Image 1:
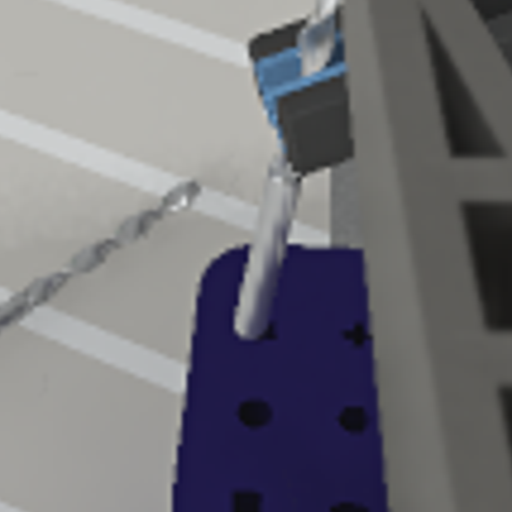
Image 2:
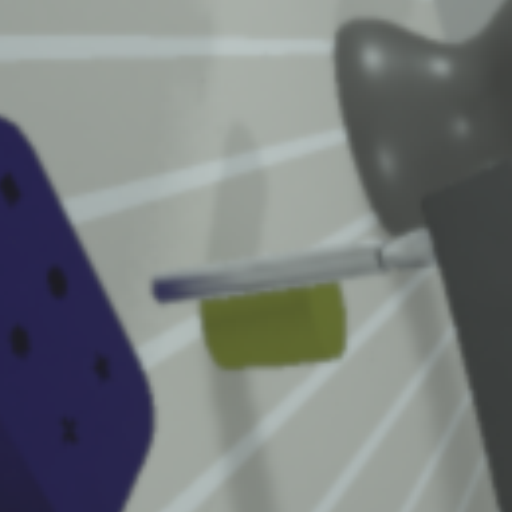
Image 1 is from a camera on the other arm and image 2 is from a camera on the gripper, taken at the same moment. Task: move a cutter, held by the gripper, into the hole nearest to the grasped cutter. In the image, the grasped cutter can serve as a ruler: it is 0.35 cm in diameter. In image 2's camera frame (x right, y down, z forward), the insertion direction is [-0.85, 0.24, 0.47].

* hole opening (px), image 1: (255, 413)
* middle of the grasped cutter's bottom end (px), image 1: (249, 327)
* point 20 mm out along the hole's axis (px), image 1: (251, 294)
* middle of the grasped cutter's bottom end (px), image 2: (158, 288)
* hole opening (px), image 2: (57, 282)
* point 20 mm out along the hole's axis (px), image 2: (229, 244)
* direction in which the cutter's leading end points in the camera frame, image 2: [-0.78, 0.18, 0.60]
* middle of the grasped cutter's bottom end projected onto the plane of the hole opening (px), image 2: (73, 306)
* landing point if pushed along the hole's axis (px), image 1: (251, 387)
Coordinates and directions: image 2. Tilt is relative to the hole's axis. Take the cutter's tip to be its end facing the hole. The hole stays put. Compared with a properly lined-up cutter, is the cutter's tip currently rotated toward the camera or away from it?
The tip is rotated 9° away from the camera.
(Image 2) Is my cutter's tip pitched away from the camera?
Yes.
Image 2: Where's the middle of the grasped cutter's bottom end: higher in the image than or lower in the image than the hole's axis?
lower
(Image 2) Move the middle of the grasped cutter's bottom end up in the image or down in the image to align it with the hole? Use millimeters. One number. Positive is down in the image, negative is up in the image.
-2.8
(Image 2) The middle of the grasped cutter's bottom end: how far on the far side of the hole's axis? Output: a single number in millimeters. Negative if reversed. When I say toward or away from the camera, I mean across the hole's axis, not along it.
+2.2
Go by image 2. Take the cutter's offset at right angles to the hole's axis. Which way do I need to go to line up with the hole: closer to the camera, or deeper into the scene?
Closer to the camera.
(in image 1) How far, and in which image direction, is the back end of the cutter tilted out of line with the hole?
9° to the right
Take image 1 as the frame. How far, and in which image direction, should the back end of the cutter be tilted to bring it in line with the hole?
9° to the left
